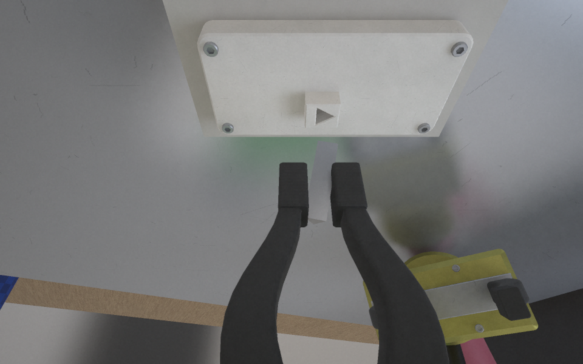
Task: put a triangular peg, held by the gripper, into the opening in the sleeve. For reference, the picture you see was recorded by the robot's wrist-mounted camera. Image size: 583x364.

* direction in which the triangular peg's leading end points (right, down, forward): [0.19, -0.90, 0.39]
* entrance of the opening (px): (322, 116)
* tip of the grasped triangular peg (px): (327, 145)
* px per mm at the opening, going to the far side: 1.8
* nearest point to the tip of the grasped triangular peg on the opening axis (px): (325, 155)
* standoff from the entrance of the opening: 22.9 mm
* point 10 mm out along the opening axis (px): (323, 132)
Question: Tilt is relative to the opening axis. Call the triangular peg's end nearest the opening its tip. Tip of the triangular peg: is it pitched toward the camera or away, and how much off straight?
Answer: Toward, 13°
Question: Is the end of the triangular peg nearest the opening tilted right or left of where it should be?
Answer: right
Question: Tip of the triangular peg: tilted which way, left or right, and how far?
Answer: 13° to the right
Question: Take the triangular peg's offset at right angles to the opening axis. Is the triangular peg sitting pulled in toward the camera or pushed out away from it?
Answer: Pulled in toward the camera, 5.3 mm.
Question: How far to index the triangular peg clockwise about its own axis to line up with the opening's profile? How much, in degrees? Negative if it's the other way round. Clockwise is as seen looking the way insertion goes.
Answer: 29
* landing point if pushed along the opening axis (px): (323, 106)
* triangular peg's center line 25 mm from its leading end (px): (316, 207)
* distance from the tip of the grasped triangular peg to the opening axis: 5.4 mm
